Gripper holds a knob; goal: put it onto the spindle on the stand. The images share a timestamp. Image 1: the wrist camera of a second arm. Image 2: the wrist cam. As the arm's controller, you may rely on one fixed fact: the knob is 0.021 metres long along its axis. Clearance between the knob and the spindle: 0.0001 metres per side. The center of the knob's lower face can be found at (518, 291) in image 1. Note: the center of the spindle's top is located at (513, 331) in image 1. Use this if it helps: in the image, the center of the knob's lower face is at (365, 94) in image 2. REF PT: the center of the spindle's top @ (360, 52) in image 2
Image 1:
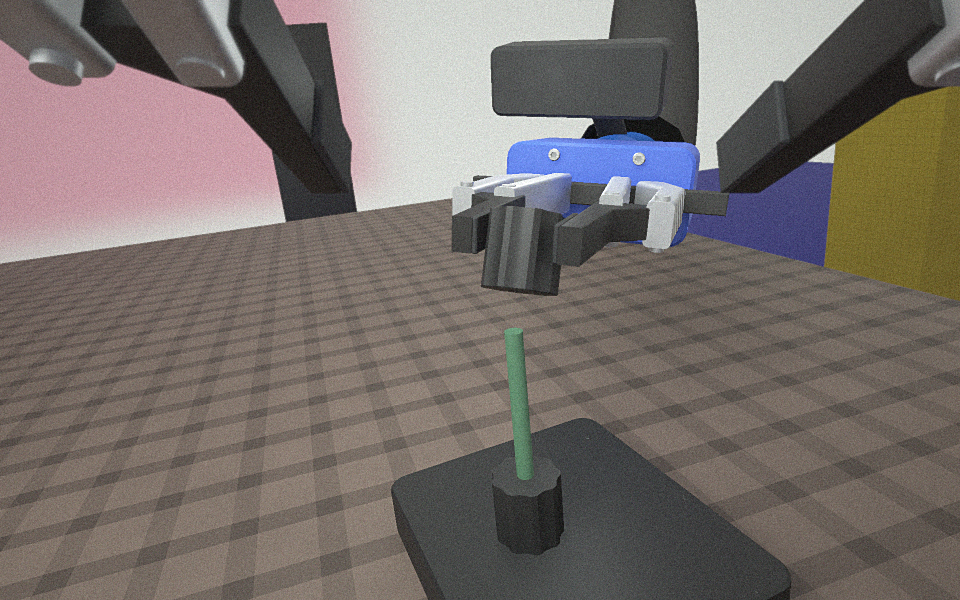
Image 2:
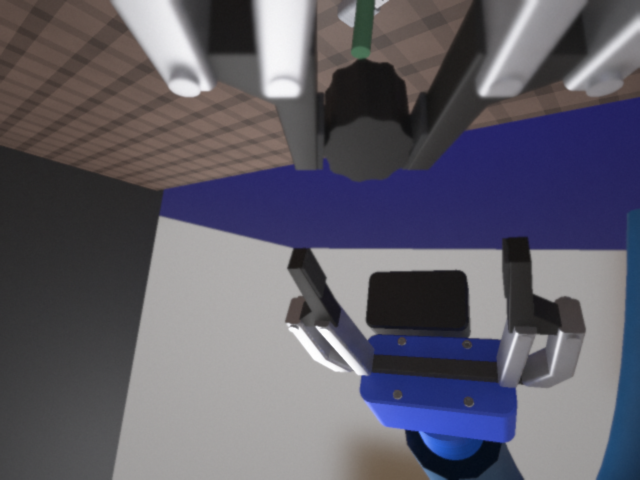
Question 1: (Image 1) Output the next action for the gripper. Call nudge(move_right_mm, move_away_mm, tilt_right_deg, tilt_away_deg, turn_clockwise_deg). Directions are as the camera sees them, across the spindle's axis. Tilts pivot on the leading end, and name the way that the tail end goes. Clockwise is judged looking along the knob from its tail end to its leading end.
nudge(-2.2, 0.8, -11, -21, 0)
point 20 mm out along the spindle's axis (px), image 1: (507, 261)
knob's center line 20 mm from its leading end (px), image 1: (527, 218)
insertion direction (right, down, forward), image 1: [0.10, 0.95, 0.30]
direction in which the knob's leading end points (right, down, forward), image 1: [-0.12, 0.99, -0.04]
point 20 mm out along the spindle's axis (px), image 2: (353, 123)
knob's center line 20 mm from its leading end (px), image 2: (367, 149)
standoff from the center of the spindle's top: 1.2 cm
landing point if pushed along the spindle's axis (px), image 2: (369, 53)
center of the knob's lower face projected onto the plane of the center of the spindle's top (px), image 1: (521, 331)
